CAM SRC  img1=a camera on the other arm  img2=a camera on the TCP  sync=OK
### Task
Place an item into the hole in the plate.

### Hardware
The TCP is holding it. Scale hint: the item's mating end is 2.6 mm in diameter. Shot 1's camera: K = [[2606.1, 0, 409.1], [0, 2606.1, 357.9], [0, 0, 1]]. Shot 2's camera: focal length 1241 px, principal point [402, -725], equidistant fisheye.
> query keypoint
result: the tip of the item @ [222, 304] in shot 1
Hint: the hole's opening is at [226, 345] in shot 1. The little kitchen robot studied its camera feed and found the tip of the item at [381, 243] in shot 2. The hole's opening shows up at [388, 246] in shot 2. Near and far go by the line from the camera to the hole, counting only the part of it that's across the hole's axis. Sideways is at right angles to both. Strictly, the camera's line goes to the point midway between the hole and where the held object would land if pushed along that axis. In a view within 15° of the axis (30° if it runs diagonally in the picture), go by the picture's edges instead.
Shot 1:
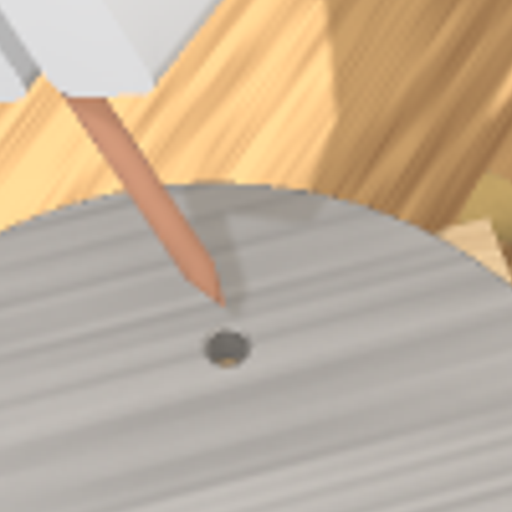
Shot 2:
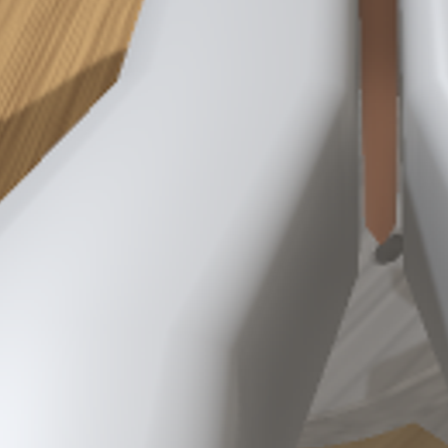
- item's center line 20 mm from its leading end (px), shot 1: [96, 115]
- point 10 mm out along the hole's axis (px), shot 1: [222, 281]
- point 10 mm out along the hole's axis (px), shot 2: [321, 187]
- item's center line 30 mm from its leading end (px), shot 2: [378, 28]
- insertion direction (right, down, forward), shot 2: [0.53, 0.84, 0.12]
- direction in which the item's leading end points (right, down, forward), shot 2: [-0.01, 0.97, 0.26]
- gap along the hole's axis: 2.8 mm
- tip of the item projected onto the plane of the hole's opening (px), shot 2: [399, 259]
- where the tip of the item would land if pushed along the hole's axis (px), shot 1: [223, 321]
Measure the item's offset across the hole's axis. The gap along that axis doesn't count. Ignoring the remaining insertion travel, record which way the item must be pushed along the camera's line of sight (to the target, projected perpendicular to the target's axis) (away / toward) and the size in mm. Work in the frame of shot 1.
Toward, 2.2 mm
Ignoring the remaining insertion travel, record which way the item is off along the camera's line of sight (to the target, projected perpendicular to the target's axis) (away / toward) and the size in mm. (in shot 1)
Away, 2.2 mm
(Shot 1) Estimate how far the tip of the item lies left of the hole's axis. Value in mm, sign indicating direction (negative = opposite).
+0.1
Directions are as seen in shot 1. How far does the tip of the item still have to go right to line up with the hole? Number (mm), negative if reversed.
+0.1
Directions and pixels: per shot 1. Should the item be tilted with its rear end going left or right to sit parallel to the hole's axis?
right
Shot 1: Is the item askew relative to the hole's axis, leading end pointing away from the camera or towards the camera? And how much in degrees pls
towards, 23°
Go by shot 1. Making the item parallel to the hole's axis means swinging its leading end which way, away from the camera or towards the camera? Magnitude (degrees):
away, 23°
